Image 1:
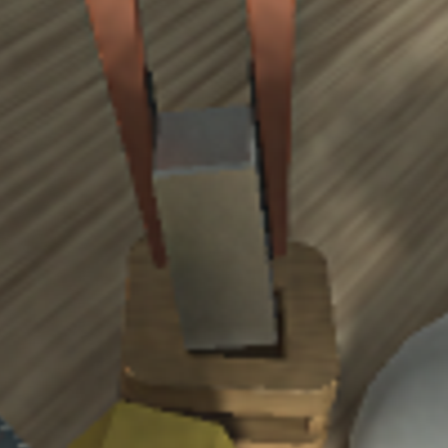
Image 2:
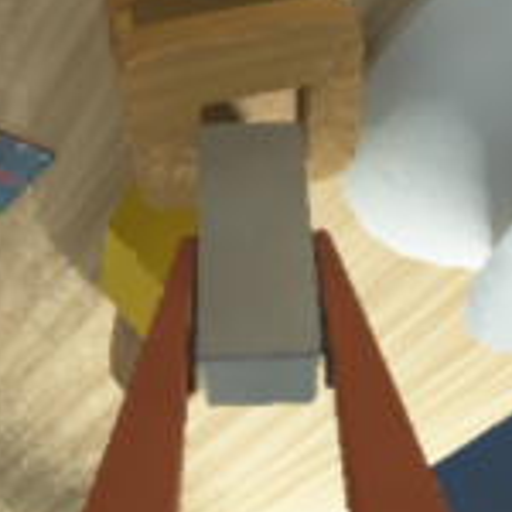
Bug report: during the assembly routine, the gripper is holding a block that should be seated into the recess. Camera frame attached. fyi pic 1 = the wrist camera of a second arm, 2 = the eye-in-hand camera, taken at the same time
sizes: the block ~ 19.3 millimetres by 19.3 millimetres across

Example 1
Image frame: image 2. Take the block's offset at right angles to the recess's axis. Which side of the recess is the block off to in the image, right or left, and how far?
Left, 2 mm

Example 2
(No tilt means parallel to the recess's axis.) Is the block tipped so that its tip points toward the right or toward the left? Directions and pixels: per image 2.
Its tip points toward the right.
